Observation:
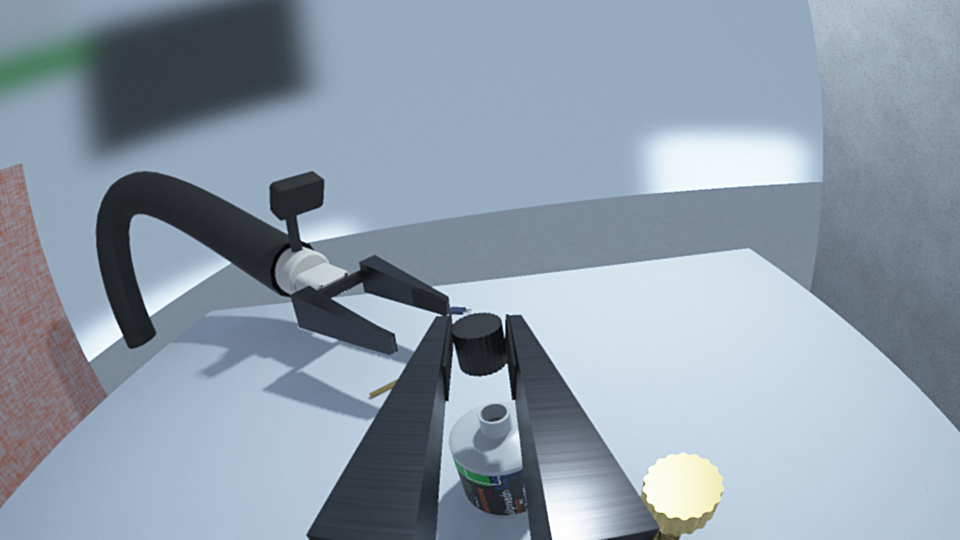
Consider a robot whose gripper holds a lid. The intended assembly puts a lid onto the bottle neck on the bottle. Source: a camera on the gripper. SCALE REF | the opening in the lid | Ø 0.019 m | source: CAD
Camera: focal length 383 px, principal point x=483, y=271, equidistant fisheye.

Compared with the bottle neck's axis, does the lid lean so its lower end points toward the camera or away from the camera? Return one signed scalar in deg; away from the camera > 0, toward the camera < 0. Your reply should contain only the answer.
0
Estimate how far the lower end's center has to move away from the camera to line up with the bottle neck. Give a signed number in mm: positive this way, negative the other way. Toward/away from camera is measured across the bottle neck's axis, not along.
-0.9
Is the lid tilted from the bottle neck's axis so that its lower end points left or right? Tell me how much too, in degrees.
0°
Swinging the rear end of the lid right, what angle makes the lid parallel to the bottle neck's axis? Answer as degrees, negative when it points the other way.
0
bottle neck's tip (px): x=493, y=412
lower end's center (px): x=483, y=361
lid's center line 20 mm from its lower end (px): x=476, y=326
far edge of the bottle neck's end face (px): x=491, y=402
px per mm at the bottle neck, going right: 1.9
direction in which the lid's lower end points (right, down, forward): [0.16, 0.92, 0.36]
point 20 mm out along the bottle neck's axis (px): x=487, y=384
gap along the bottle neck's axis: 33.4 mm
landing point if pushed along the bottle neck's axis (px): x=493, y=411
